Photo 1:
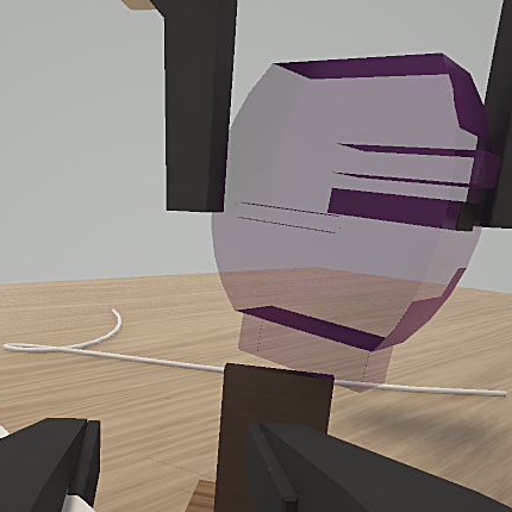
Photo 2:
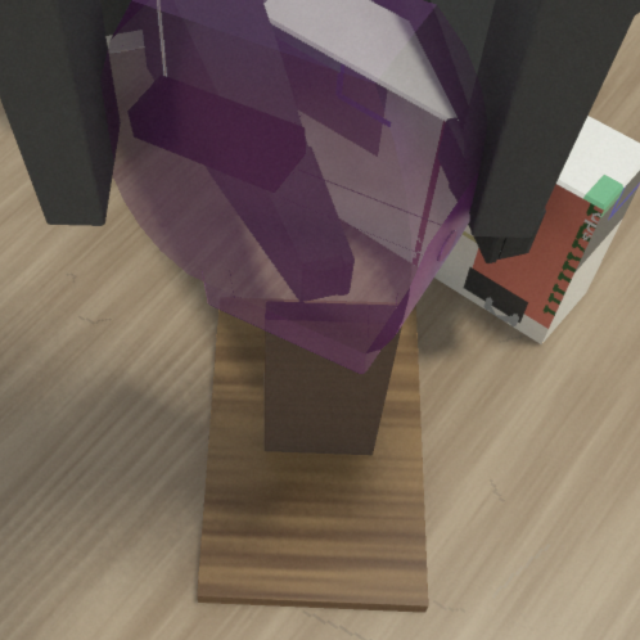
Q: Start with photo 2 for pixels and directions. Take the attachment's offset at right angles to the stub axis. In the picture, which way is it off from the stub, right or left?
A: left

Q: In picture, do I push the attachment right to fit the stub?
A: Yes

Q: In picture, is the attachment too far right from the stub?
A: No

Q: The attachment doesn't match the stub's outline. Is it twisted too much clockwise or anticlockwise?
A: clockwise

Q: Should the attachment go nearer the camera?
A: No

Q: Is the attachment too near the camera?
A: Yes

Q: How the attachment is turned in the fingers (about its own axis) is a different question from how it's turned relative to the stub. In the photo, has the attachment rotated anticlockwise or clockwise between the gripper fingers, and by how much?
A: It has rotated 30° clockwise between the fingers.

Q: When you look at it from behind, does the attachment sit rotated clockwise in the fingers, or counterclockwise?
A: clockwise

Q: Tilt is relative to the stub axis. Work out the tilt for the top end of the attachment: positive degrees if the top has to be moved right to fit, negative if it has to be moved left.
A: +4°

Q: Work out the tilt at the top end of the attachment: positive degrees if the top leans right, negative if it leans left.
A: -4°
